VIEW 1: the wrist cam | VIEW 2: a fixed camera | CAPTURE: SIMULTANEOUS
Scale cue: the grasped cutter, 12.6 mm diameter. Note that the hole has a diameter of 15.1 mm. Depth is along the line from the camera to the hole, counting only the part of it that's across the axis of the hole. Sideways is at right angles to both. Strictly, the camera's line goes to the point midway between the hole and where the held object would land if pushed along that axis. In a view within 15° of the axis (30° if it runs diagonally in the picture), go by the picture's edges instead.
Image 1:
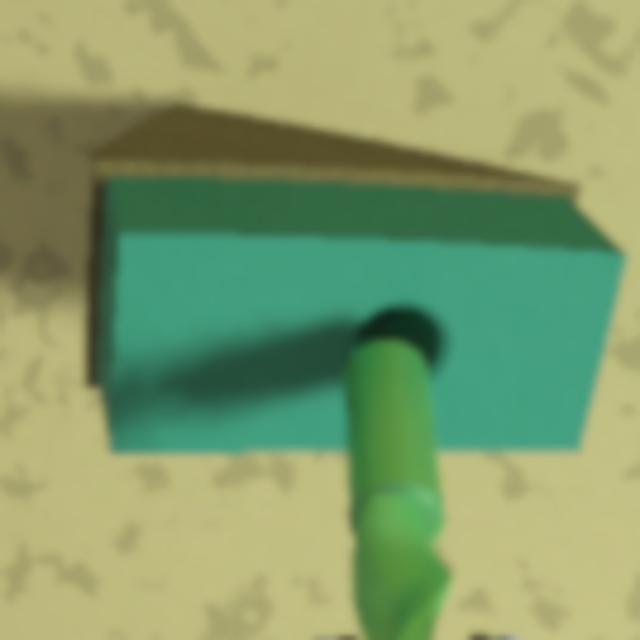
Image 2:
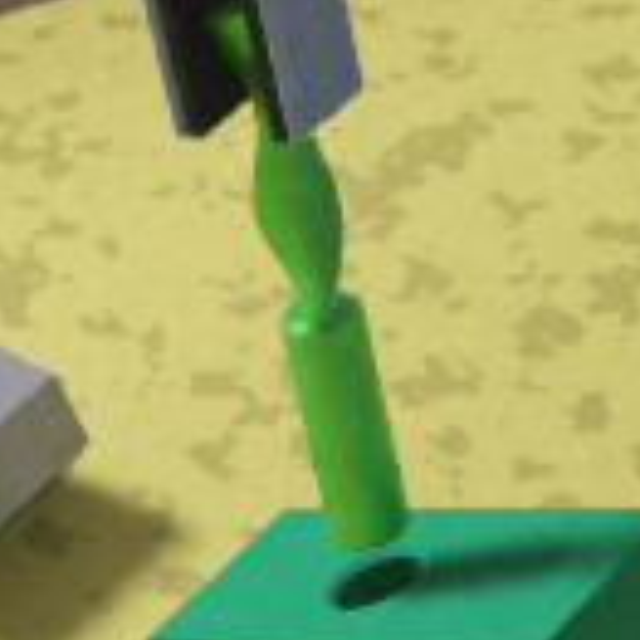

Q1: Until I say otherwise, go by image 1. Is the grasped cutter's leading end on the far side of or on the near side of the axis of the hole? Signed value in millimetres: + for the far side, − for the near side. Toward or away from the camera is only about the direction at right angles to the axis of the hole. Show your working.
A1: Image 1: leading end at (385, 372), hole at (397, 351)
Image 2: leading end at (371, 531), hole at (376, 577)
Let g be the gap along the axis, d the offset away from image 1's camera, and s the offset to the right in image 1
s ≈ -3.3 mm
In image 1 it looks 2.0 mm out along the axis: 0.52 g + 0.86 d + 0.01 s = 2.0
In image 2 it looks 6.6 mm out along the axis: 0.91 g + 0.4 d + 0.12 s = 6.6
Solving: g = 9.1 mm, d = -3.1 mm
So: -3.1

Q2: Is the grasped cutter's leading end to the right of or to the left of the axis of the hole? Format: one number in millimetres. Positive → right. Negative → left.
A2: -3.3

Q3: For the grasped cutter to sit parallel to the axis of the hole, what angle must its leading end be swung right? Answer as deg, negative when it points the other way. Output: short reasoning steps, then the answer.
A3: Leading end at (385, 372)
50 mm back along its center line: (401, 582)
If it were straight, that would be at (486, 562)
The difference has a component of 83.8 px left
At about 8.18 px/mm, that's 83.8 / 8.18 = 10.2 mm
Its rear end leans asin(10.2 / 50) = 12° that way, so its leading end points right
So: -12
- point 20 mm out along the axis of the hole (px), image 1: (432, 412)
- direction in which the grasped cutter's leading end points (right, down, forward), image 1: [0.01, -0.65, 0.76]
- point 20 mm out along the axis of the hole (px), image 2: (325, 468)
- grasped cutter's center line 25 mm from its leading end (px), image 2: (338, 388)
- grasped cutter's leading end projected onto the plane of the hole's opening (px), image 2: (394, 580)
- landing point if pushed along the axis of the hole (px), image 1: (371, 346)
